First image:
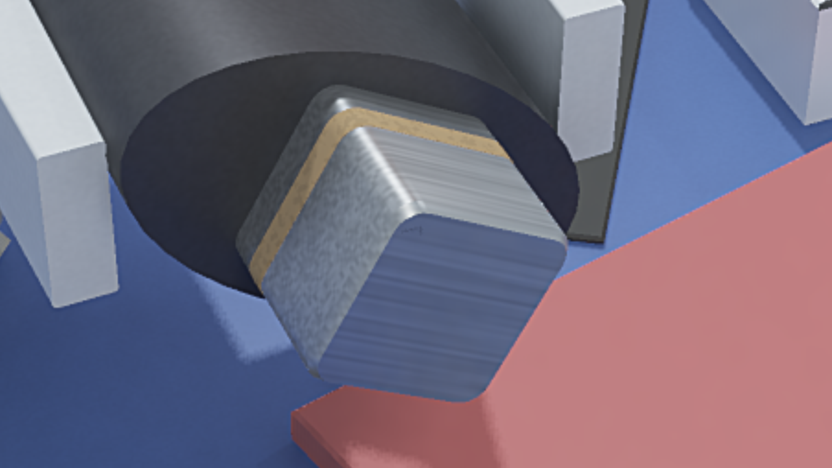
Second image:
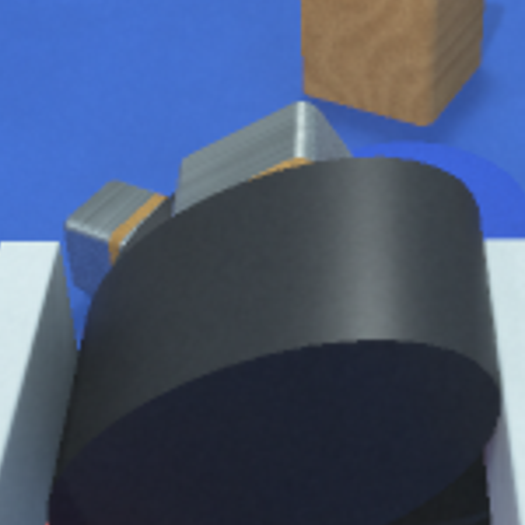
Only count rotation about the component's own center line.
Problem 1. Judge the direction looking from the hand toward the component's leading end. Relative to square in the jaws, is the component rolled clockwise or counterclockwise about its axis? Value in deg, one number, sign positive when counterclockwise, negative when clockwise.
31
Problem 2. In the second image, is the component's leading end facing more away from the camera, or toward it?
Away
